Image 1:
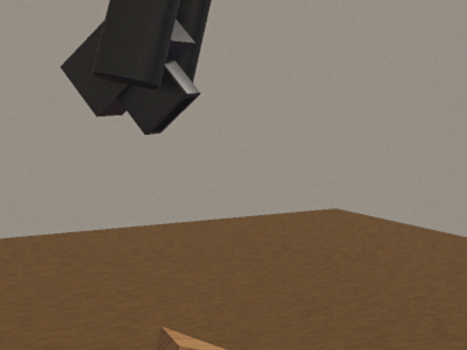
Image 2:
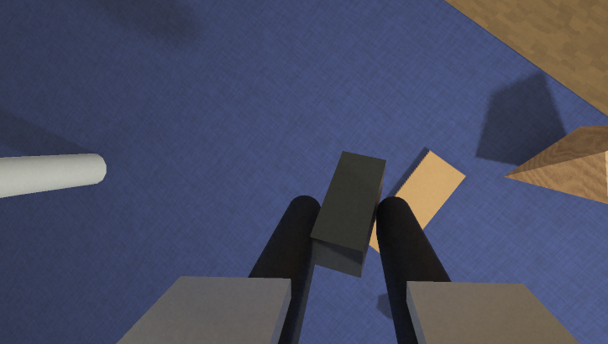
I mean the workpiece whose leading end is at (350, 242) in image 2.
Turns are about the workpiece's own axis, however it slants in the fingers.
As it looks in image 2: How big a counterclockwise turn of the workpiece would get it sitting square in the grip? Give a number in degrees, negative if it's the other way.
15

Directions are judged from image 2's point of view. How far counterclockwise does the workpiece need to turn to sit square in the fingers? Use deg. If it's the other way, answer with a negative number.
15

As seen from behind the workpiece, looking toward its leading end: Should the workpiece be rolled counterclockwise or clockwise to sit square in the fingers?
counterclockwise
